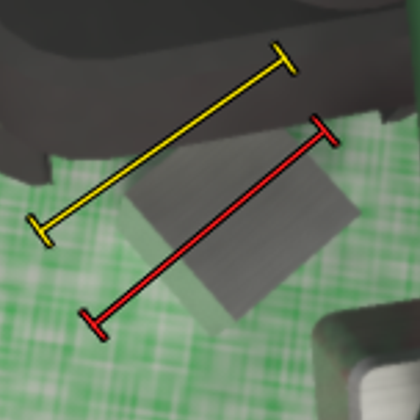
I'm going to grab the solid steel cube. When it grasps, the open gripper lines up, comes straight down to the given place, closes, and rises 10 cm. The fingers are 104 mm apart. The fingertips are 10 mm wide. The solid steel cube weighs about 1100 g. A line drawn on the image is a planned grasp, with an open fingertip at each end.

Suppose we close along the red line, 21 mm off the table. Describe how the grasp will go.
It's held firmly, and lifts cleanly.
